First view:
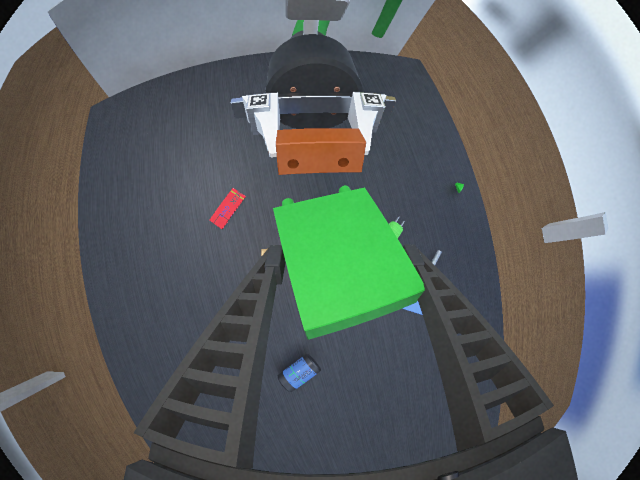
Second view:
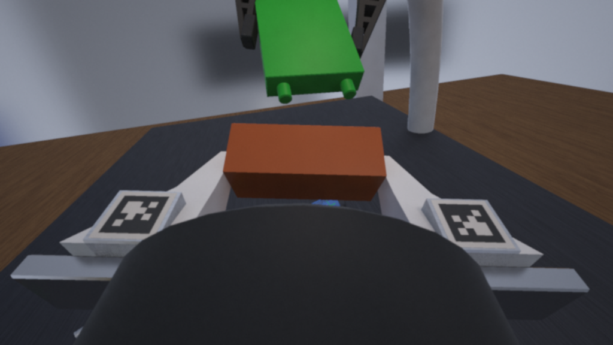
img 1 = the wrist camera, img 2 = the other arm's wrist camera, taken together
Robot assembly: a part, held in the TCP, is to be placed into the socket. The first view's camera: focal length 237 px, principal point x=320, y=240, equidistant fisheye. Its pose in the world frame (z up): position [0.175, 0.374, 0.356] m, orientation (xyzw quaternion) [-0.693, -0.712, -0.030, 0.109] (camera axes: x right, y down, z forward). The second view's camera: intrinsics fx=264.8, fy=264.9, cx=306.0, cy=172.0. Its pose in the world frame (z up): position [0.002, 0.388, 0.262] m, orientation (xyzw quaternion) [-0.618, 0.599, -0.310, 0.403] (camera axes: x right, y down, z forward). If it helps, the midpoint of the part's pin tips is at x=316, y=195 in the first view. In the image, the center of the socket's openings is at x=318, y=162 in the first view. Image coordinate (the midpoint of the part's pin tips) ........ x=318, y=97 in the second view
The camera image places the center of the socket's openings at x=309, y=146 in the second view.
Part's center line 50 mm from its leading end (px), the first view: x=347, y=268
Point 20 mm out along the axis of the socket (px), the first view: x=321, y=180
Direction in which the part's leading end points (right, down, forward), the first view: [-0.28, -0.75, 0.60]
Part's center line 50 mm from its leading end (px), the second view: x=302, y=33
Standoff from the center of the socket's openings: 30.5 mm
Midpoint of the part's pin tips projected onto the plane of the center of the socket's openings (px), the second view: x=318, y=149
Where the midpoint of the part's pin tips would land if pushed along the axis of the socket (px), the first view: x=312, y=166
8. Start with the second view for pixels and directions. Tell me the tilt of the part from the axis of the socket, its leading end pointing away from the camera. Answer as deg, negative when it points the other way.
+0.3
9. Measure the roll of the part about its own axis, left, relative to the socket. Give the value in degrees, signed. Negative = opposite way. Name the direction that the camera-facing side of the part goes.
-3.8
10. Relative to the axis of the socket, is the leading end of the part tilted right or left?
Right
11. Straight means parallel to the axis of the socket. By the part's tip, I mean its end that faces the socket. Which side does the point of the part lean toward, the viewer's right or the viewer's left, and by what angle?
The viewer's right, 11.1°
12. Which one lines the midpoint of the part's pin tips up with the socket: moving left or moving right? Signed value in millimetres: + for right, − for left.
-3.9
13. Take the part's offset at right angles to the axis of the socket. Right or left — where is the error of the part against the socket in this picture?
Right
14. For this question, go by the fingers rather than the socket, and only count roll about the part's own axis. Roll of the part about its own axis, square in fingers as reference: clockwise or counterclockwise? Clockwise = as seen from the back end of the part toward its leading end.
Counterclockwise
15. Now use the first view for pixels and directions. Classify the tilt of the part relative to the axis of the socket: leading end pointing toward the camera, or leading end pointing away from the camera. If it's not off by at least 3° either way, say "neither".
neither
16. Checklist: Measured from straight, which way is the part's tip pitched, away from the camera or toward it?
The tip is pitched 1.7° toward the camera.
